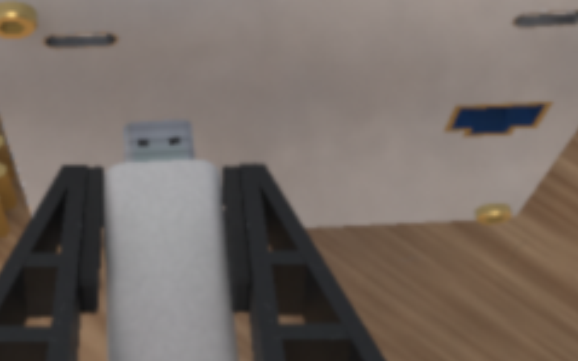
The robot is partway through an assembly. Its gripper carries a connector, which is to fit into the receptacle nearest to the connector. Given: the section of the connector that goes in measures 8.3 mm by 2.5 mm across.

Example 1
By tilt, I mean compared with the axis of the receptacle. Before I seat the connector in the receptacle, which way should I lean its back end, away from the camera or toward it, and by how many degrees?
Away from the camera, by 13 degrees.
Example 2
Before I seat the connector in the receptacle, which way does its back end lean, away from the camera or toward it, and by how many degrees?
Toward the camera, by 13 degrees.
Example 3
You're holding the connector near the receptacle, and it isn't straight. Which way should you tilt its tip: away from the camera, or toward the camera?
toward
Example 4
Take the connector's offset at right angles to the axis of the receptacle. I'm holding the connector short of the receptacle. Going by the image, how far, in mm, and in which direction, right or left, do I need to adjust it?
9.2 mm, left
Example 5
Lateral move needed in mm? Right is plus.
-9.2 mm
